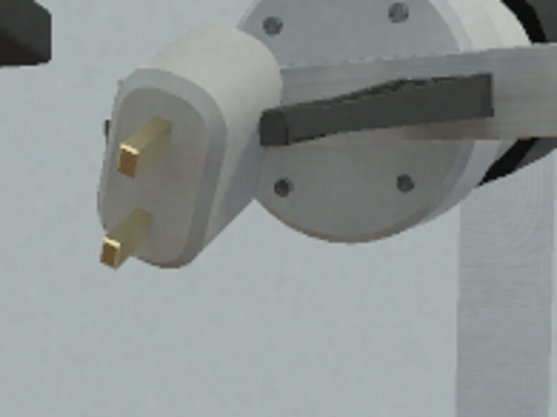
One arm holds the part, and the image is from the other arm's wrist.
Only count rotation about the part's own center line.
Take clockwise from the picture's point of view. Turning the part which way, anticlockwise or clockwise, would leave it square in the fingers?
anticlockwise
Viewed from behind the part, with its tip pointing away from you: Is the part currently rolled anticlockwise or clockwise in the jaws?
anticlockwise
